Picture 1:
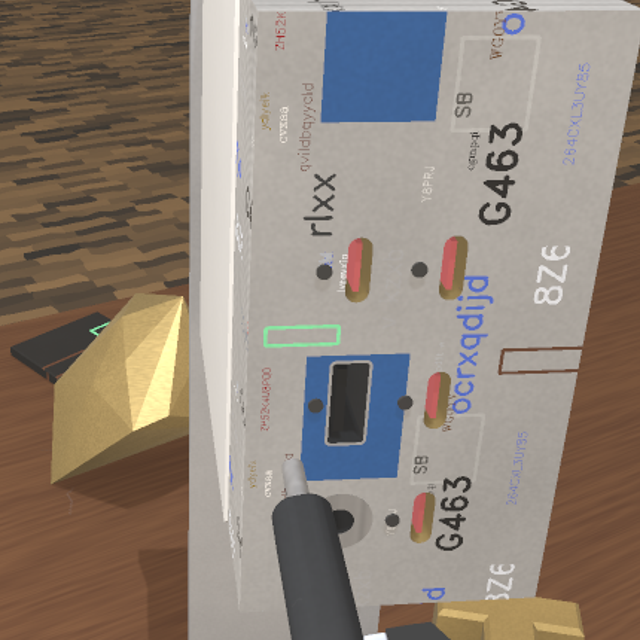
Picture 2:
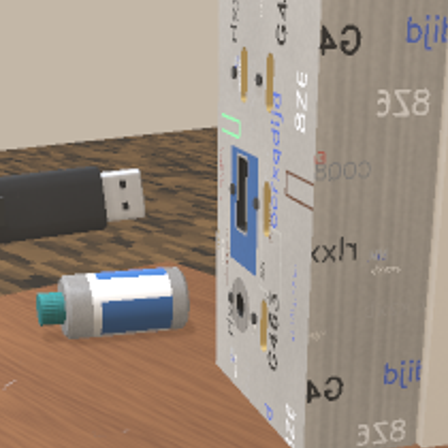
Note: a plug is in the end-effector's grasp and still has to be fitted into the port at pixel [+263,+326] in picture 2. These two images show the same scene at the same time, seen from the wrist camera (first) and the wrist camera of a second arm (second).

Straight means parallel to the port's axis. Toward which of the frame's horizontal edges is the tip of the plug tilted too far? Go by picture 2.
Toward the top edge

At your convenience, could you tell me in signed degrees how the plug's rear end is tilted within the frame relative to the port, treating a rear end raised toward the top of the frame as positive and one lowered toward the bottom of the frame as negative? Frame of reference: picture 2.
-4°

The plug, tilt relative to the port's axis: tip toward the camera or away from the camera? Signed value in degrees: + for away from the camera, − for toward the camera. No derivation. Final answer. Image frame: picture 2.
-1

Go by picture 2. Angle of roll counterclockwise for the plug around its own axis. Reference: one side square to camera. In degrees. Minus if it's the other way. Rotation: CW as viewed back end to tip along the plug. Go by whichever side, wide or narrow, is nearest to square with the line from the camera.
-4
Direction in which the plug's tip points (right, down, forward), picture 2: [0.94, -0.17, 0.30]

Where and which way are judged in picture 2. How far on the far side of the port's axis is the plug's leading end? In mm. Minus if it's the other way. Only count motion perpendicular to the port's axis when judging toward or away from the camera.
15.3

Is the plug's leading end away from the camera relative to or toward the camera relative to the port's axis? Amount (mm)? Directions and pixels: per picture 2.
15.3 mm away
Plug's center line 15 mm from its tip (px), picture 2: x=53, y=203
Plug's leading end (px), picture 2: x=141, y=192
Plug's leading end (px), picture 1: x=294, y=483
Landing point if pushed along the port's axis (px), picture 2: x=224, y=188
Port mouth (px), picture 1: x=422, y=518
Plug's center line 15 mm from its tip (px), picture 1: x=315, y=584

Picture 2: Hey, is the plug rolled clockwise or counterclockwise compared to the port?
Counterclockwise
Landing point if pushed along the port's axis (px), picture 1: x=277, y=411
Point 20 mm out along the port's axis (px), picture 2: x=144, y=337

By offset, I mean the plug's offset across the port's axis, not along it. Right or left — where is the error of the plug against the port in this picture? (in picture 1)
Left

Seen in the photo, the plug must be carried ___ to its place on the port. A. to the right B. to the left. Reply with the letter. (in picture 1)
A

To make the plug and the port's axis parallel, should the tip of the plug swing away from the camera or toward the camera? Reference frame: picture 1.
Away

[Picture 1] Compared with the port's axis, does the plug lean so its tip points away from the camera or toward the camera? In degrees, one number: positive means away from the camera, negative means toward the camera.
-4

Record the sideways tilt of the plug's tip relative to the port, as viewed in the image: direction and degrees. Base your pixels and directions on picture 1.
Right, 2°

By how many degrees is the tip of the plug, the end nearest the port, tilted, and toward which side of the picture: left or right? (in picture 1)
2° to the right
